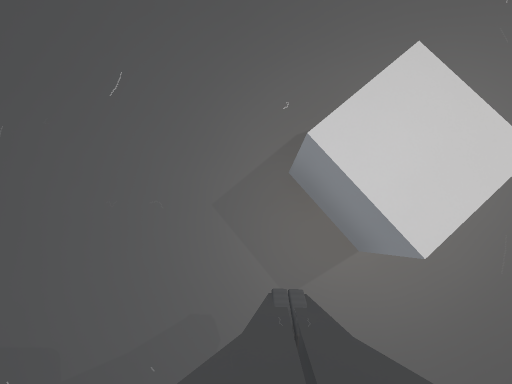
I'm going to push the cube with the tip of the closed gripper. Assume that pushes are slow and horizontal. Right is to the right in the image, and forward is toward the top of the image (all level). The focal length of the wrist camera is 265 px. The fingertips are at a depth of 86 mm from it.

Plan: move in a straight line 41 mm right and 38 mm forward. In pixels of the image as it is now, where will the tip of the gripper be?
(402, 191)

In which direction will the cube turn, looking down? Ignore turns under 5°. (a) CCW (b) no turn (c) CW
a
